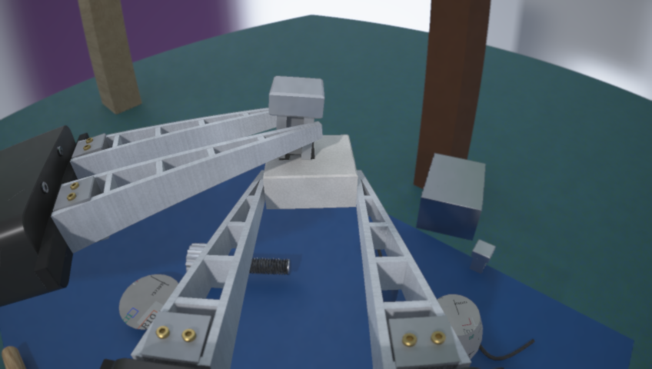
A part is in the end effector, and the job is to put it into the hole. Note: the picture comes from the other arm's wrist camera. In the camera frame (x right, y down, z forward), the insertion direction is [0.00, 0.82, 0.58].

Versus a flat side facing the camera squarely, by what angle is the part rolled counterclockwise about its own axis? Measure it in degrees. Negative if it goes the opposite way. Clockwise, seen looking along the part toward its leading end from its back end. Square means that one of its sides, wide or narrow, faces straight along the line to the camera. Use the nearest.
-1
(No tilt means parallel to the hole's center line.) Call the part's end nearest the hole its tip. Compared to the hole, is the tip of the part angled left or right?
Left.
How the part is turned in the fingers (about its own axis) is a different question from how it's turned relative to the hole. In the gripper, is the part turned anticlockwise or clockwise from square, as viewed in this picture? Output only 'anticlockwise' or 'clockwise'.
clockwise
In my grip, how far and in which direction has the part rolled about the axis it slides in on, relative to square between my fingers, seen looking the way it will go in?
22° clockwise
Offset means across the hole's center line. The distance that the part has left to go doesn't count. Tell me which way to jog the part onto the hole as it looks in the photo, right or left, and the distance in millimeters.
Right, 1.8 millimeters
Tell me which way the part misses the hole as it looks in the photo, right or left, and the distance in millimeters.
Left, 1.8 millimeters
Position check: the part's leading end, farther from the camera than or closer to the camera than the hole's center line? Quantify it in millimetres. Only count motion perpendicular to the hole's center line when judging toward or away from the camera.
2.8 mm closer
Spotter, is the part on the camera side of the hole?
Yes
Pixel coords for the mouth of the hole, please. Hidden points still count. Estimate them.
(297, 150)
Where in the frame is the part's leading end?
(293, 150)
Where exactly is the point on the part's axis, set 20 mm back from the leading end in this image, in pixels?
(295, 113)
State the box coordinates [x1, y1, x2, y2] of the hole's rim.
[279, 142, 314, 159]
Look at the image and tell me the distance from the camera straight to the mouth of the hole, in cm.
18.5 cm
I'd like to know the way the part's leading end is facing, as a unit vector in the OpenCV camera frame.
[-0.10, 0.81, 0.57]
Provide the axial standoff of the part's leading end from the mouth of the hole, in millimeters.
1.6
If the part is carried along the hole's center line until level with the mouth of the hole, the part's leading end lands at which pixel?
(293, 153)
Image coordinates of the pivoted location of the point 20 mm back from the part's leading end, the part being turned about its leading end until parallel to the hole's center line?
(292, 113)
